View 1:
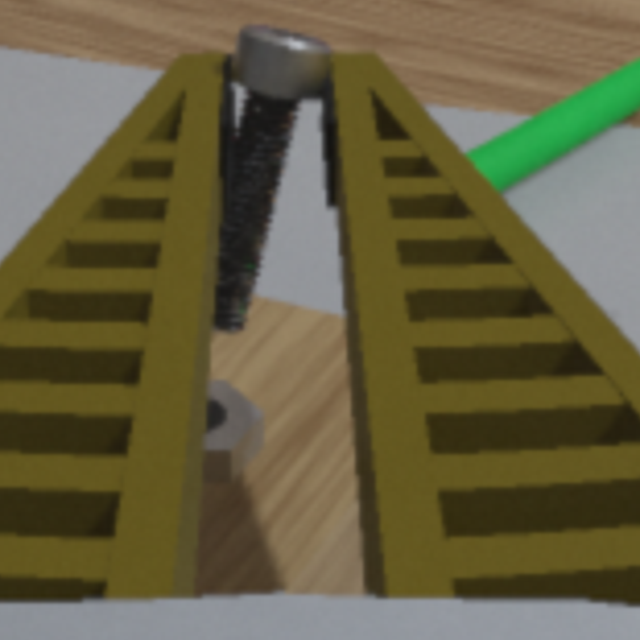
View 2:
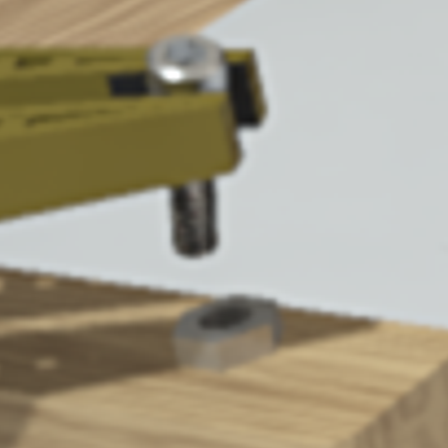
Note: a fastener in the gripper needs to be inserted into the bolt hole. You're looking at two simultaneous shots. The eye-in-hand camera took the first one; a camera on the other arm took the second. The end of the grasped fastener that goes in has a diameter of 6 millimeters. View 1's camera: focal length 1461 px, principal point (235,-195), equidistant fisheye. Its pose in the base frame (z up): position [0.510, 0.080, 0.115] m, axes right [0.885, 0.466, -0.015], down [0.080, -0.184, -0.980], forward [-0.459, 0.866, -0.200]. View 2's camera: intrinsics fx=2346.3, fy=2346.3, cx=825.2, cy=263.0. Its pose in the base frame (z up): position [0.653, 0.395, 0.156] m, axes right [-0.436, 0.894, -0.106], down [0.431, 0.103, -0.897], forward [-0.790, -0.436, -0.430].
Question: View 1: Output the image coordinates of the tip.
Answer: (216,323)
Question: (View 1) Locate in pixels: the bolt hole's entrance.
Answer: (193,414)
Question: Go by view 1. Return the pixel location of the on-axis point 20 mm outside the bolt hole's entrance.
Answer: (187,250)
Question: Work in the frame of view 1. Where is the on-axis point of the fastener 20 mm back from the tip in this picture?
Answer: (263,134)
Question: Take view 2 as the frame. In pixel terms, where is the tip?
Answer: (195,245)
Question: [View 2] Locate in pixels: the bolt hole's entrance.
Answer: (225,317)
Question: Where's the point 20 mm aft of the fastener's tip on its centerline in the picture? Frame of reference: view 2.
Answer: (189,120)
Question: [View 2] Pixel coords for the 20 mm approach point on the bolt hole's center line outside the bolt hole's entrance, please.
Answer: (191,179)
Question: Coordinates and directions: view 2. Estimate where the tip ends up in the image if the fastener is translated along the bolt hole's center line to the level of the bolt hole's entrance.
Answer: (215,327)
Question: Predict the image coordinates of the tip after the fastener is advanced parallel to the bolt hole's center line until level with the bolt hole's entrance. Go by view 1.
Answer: (218,418)
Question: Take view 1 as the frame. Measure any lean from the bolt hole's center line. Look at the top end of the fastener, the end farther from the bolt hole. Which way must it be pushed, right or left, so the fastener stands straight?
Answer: Left
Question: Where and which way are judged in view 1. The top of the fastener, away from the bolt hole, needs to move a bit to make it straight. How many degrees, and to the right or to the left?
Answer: 15° to the left
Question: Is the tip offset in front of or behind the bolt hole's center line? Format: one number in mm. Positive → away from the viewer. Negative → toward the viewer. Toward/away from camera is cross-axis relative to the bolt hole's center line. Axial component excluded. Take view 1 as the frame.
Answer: -0.8
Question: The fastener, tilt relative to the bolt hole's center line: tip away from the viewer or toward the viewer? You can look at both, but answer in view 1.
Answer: toward
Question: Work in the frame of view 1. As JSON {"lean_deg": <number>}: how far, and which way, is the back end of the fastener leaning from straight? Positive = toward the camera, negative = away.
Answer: {"lean_deg": -13}
